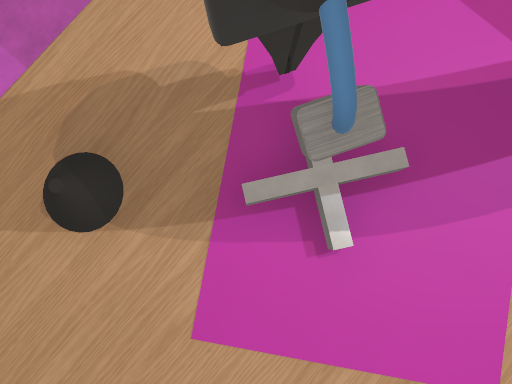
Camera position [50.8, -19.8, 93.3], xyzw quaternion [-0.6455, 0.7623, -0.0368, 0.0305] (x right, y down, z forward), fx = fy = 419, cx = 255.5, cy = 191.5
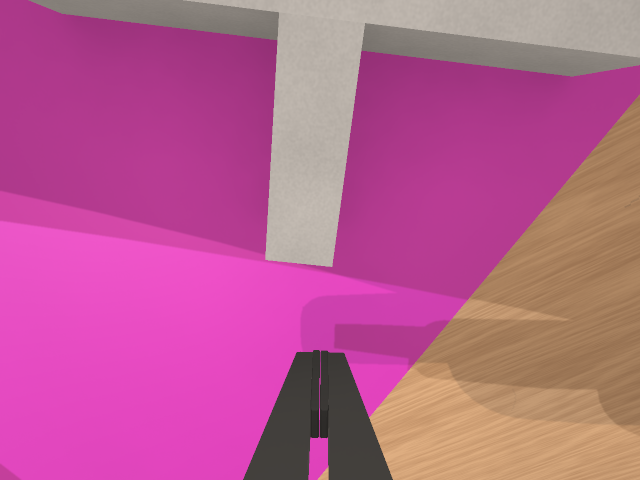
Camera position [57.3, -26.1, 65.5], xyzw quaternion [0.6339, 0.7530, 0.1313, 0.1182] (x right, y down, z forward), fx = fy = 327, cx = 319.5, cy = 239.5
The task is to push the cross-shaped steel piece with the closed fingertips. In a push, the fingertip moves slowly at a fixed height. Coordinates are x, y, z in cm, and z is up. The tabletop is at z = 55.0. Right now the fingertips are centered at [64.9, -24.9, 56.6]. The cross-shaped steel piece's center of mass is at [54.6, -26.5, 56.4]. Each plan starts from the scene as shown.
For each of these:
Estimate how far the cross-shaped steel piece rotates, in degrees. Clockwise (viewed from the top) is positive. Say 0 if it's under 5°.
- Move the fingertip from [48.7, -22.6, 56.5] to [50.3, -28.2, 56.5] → -23
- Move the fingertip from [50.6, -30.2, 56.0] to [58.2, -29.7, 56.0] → -35
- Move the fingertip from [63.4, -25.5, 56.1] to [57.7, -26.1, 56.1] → 0
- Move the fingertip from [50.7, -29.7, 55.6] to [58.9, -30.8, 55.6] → -38
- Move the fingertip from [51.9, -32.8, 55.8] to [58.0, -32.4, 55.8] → -30
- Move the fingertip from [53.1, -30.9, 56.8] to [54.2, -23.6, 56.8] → 17
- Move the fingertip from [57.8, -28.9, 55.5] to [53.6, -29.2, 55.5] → 20
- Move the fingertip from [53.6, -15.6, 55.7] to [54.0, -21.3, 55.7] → 0
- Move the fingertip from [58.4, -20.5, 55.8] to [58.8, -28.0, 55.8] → 28
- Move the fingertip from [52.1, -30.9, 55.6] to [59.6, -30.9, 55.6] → -43
